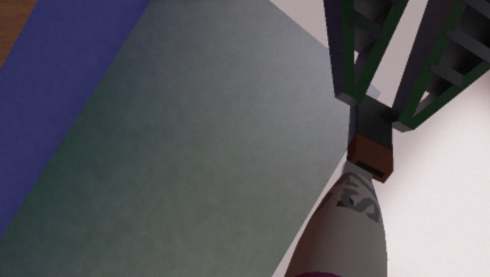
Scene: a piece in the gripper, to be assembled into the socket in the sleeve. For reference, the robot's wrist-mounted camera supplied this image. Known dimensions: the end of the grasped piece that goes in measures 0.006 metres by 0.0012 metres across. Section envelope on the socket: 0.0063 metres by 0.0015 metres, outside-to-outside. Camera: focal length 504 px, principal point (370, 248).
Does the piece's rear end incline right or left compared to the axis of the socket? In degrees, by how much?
left, 5 degrees
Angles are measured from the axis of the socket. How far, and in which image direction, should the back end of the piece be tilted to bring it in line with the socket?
5° to the right
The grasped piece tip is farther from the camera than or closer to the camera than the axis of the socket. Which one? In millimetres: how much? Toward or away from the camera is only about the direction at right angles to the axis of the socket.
closer, 1.4 mm
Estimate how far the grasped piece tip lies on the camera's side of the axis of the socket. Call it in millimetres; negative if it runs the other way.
1.4
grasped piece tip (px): (358, 169)
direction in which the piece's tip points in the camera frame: [0.10, -0.72, 0.69]
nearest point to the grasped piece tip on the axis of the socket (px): (369, 175)
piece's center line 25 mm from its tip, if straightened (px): (354, 266)
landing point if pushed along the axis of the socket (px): (358, 163)
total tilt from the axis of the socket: 5 degrees
